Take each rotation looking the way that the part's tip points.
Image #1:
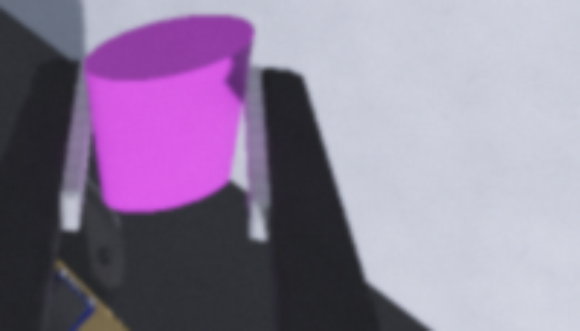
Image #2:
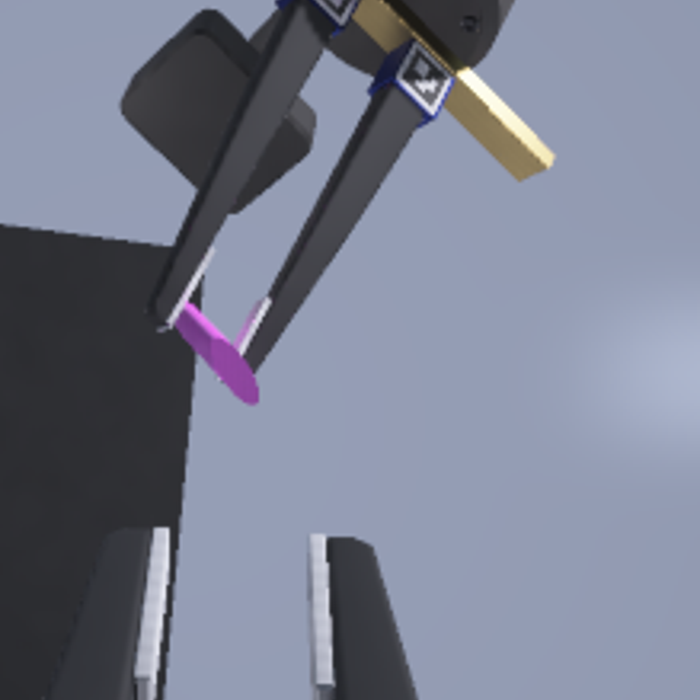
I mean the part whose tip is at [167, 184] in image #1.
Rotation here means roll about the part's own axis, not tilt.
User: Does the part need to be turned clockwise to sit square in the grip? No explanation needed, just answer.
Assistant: yes
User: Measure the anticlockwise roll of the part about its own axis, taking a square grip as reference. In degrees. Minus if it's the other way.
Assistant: +16.1
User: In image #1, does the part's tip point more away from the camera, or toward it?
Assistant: away
